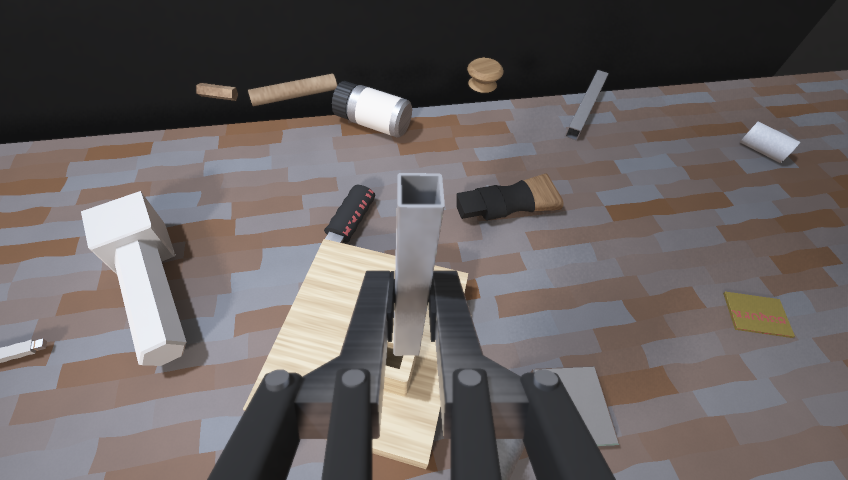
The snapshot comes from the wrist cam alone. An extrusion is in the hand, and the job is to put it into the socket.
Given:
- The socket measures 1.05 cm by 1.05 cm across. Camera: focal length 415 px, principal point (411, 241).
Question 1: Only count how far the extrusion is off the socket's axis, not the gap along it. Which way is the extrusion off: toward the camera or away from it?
Toward the camera, 3.3 mm.
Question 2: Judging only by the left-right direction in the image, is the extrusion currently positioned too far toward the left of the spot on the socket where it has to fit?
No
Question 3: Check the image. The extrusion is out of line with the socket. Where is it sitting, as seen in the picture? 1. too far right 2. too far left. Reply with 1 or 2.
1
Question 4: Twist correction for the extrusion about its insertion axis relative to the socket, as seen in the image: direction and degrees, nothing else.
clockwise 16°
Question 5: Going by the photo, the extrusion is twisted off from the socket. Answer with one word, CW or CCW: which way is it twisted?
CCW
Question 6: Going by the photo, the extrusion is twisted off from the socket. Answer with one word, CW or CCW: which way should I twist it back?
CW
